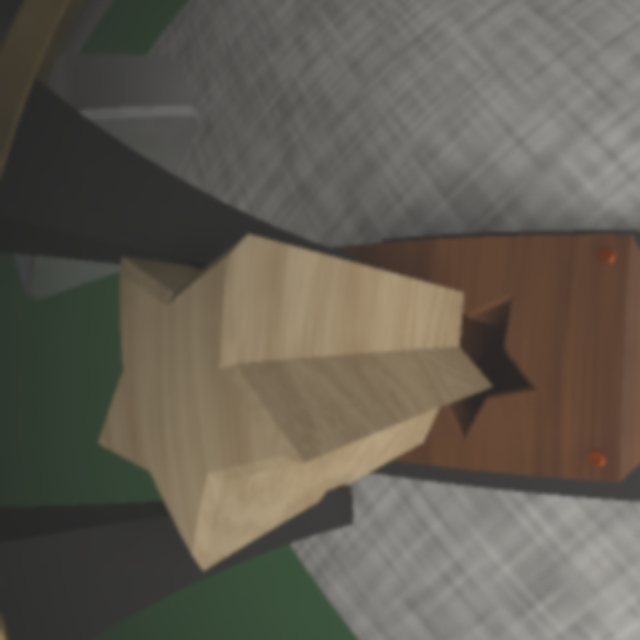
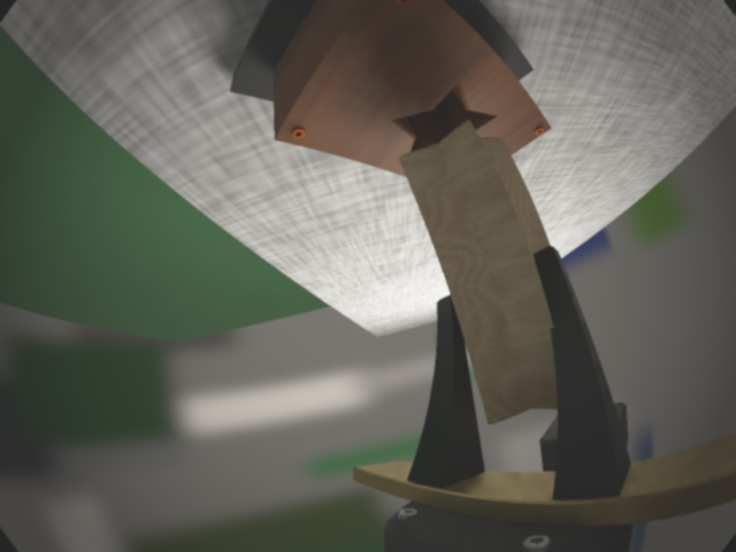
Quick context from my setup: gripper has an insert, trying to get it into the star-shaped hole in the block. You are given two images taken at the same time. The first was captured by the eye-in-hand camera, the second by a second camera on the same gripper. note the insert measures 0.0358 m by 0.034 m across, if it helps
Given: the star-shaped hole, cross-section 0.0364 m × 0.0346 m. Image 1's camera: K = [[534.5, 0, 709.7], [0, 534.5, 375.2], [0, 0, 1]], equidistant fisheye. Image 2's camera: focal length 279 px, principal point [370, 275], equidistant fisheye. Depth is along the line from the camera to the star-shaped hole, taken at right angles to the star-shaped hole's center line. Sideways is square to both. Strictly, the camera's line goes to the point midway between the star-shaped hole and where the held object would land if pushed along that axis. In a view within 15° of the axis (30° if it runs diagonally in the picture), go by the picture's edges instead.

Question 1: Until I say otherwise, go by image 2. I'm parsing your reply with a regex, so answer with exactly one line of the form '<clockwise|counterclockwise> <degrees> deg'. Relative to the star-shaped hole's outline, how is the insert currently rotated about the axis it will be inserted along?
counterclockwise 2.2 deg
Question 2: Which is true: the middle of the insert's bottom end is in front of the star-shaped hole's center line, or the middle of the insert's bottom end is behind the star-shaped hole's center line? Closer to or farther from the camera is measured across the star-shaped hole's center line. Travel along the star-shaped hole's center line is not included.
in front
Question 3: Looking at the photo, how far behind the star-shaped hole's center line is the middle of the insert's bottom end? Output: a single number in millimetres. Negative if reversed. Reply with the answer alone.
-4.4
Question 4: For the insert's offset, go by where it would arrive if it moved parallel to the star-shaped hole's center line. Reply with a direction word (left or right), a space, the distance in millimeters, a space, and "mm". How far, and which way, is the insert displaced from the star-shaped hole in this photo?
left 2.8 mm
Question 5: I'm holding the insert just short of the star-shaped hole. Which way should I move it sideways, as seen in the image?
Right.
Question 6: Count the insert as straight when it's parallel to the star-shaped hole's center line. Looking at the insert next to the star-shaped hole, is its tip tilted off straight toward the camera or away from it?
Its tip is tilted off toward the camera.
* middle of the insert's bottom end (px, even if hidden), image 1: [421, 360]
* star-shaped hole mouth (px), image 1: [464, 359]
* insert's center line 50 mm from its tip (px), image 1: [305, 376]
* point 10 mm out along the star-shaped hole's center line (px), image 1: [445, 357]
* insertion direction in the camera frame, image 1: [0.01, 0.02, 1.00]
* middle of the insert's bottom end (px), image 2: [447, 152]
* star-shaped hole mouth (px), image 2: [444, 129]
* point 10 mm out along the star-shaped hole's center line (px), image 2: [456, 150]
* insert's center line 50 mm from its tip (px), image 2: [508, 307]
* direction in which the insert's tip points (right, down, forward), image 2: [-0.31, -0.94, 0.11]
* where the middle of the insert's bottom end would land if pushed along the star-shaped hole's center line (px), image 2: [433, 125]
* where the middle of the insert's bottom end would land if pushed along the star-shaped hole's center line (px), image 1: [447, 363]
